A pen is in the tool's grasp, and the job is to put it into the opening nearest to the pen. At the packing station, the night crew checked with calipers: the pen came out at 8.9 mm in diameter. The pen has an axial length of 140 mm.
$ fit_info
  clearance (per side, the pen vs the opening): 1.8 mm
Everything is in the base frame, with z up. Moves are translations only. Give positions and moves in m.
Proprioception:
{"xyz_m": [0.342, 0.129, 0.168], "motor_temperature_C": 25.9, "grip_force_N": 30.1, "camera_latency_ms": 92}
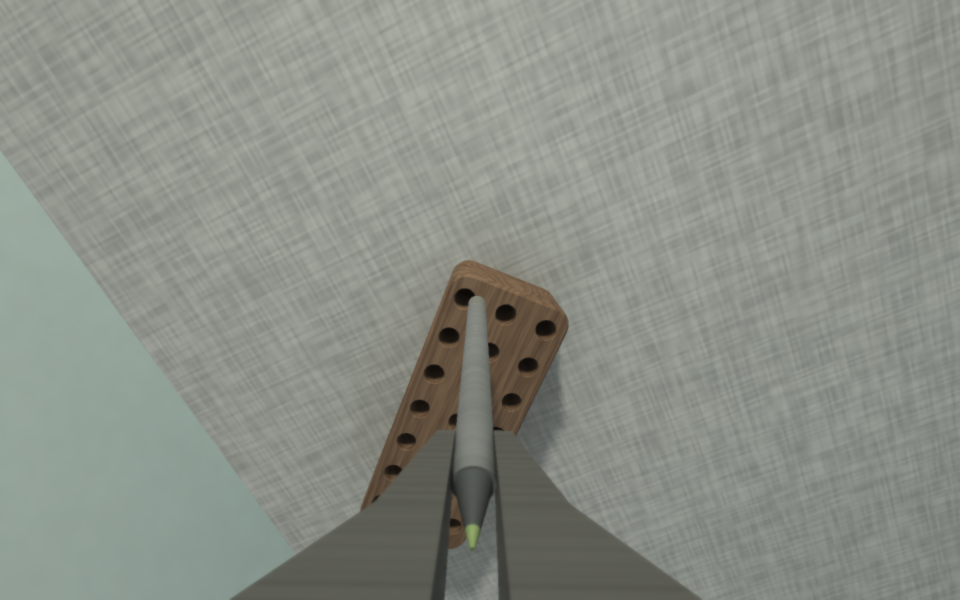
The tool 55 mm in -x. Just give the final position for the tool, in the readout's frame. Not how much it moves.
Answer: [0.287, 0.129, 0.168]
